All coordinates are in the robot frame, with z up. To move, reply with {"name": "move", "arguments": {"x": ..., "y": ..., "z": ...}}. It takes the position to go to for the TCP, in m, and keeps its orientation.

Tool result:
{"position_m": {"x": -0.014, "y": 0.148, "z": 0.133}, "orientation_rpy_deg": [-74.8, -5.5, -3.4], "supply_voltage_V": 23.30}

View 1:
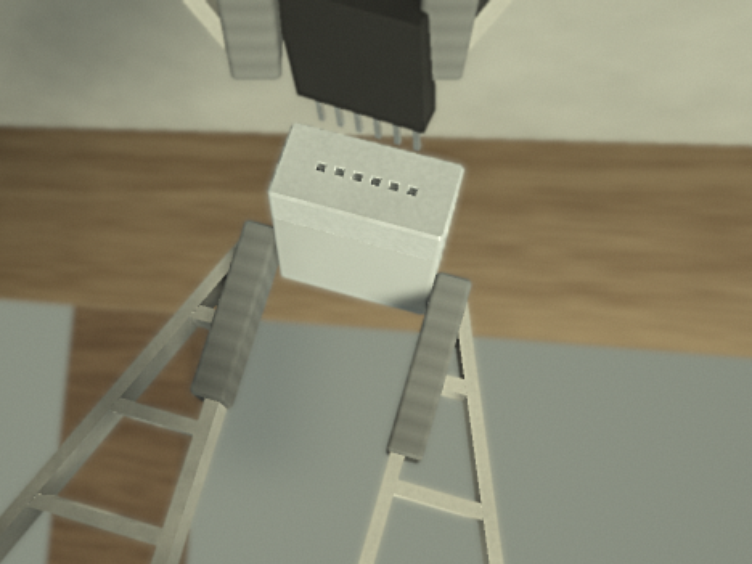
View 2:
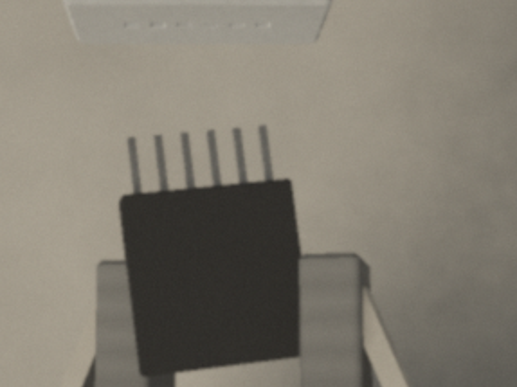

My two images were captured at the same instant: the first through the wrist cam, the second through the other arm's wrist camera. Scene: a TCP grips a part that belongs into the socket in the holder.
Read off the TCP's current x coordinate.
-0.014 m
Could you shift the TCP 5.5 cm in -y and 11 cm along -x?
{"name": "move", "arguments": {"x": -0.124, "y": 0.093, "z": 0.133}}
